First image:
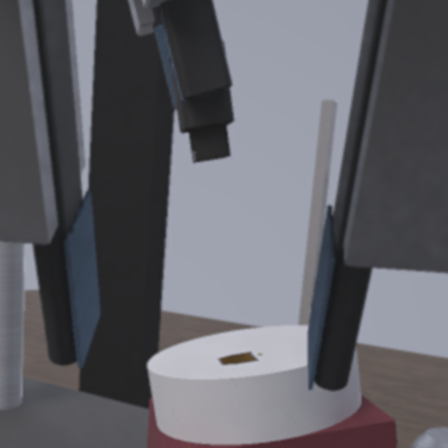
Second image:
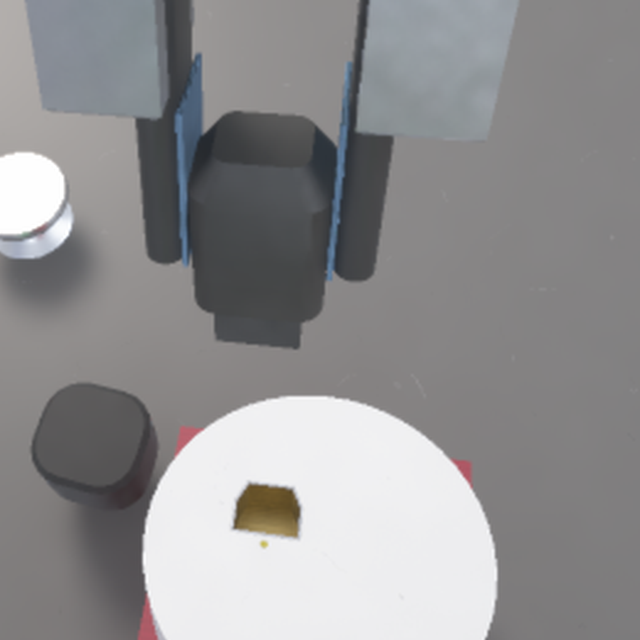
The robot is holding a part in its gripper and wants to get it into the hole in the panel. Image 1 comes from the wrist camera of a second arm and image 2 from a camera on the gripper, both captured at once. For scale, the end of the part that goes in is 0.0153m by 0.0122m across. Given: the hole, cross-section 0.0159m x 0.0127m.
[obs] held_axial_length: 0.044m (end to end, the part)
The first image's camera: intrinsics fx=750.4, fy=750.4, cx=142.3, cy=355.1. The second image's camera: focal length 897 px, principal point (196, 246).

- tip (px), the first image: (211, 159)
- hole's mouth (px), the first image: (237, 358)
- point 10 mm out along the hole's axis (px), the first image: (233, 334)
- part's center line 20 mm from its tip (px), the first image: (203, 103)
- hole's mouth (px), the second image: (268, 509)
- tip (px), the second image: (260, 319)
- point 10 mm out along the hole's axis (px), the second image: (268, 490)
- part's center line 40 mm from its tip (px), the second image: (263, 158)
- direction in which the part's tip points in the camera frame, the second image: [0.04, 0.67, 0.74]
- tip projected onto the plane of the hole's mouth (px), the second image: (257, 507)
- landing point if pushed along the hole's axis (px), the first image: (238, 360)
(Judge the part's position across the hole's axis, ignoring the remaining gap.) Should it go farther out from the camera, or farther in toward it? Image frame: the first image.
Farther out from the camera, 2.7 mm.
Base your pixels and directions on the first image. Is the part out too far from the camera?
No
